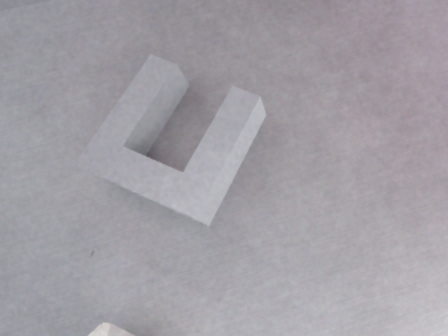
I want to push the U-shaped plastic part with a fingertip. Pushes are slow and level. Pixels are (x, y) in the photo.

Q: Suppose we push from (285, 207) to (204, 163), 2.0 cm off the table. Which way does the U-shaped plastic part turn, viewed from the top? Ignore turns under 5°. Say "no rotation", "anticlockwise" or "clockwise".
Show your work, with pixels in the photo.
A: In the photo, it goes mostly left.
The center of mass is at (173, 145).
The push's line passes through the center of mass.
Pushing left, through the center of mass, slides it with almost no turn.
Answer: no rotation
